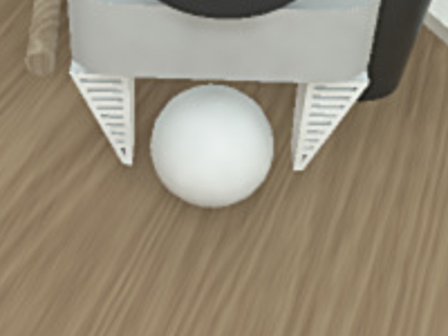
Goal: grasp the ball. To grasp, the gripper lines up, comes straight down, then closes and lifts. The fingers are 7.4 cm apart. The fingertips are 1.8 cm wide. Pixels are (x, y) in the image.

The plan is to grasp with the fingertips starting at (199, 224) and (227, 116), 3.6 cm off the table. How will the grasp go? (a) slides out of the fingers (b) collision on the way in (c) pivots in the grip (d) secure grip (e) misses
b
